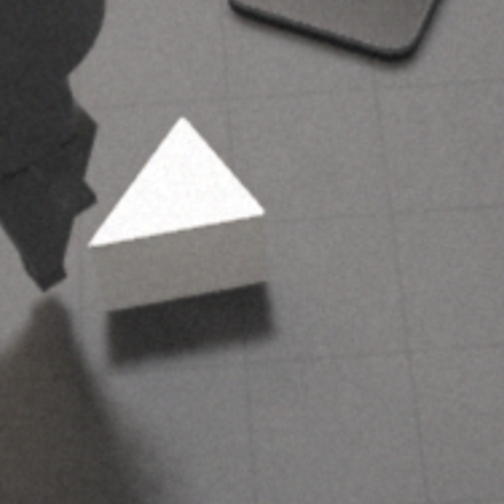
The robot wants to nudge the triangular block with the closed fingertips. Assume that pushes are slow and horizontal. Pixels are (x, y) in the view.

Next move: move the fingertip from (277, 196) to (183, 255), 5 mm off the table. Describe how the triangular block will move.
It slides along with almost no turn.
